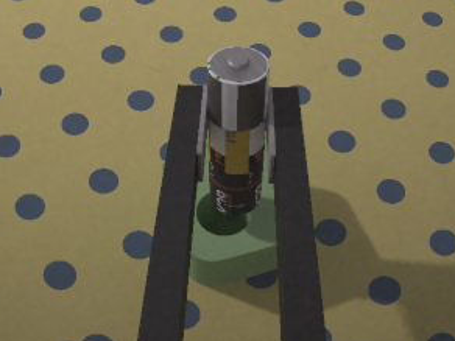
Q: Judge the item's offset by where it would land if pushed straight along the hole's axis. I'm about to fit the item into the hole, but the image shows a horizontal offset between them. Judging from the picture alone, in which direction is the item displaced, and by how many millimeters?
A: Right, 2.8 mm.

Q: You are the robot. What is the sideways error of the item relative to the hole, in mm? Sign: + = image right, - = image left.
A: +2.8 mm

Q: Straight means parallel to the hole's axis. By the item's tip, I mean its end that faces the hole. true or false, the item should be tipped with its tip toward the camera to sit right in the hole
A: false

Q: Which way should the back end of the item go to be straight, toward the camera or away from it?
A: Toward the camera, by 10.0°.

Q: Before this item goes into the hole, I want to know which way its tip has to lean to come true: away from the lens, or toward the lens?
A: Away from the lens

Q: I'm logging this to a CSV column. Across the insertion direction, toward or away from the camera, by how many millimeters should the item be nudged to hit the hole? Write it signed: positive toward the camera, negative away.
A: 1.8

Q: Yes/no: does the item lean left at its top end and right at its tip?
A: yes

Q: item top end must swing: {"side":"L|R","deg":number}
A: {"side":"R","deg":2.7}
